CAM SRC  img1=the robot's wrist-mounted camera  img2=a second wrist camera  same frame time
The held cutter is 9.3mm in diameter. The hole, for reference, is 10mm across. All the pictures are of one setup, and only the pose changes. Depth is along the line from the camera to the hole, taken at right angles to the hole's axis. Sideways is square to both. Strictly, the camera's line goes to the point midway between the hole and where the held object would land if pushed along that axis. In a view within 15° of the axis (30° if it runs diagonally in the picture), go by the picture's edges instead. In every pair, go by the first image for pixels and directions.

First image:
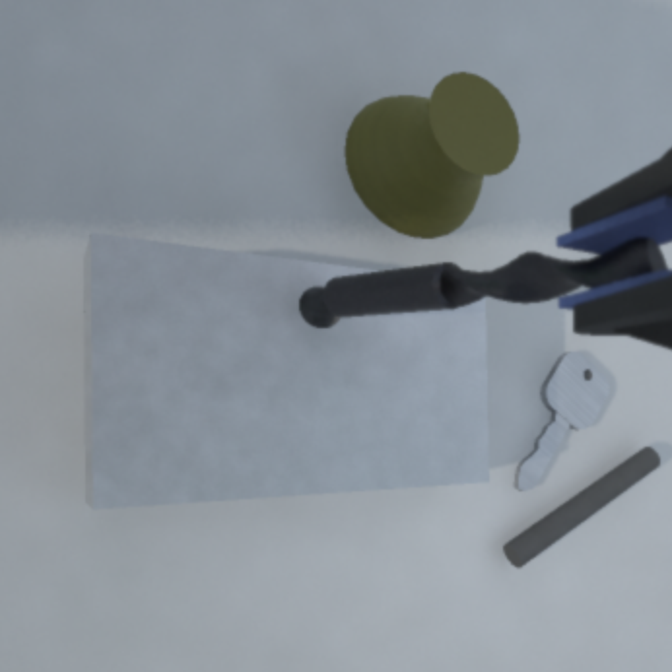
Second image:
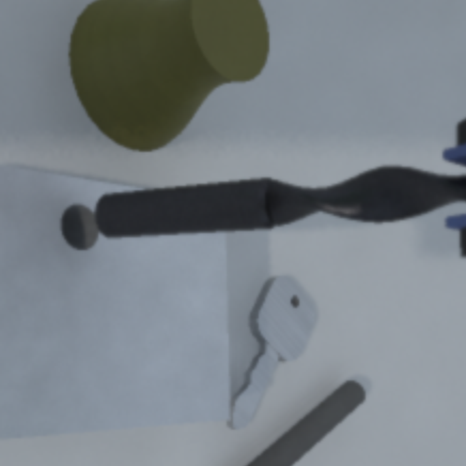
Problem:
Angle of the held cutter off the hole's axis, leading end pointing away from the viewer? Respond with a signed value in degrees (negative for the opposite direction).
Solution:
-11

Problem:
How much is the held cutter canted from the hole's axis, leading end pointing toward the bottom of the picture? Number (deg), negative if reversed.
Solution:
-11

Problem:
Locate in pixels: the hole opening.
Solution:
(320, 307)

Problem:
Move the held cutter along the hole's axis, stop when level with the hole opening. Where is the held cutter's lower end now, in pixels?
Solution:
(330, 301)

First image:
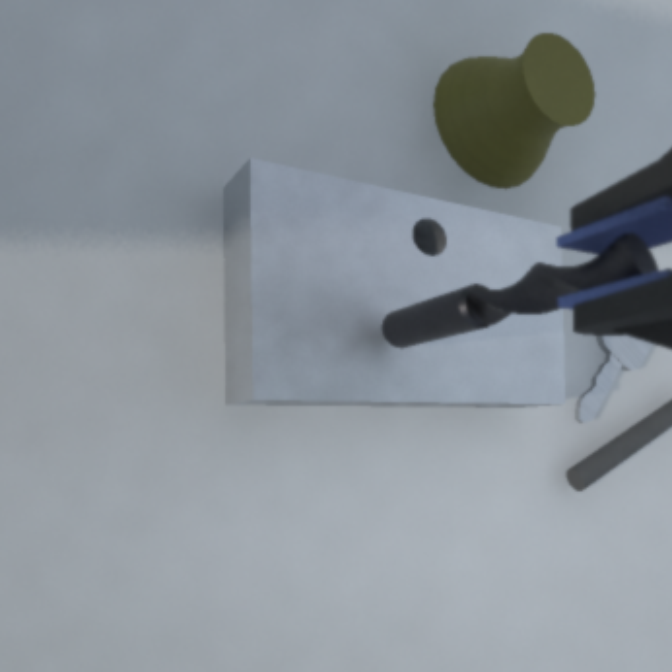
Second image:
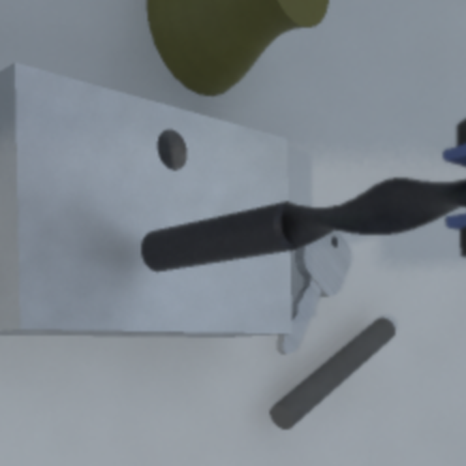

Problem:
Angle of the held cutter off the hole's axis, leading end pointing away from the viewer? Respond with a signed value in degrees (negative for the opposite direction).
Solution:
0

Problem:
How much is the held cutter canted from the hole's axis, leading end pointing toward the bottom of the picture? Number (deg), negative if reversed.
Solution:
0

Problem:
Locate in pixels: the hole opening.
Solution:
(429, 237)

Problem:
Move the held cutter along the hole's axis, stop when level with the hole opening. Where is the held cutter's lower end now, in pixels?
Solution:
(388, 332)
